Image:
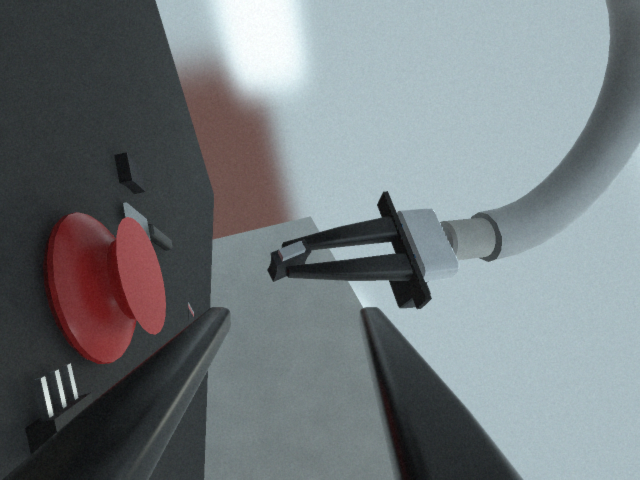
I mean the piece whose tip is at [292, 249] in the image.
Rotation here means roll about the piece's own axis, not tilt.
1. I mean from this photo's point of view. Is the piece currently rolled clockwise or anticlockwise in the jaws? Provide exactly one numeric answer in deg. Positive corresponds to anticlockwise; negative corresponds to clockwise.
17.0
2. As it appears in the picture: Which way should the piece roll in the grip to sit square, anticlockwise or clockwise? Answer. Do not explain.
Clockwise
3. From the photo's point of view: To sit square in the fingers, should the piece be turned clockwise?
Yes
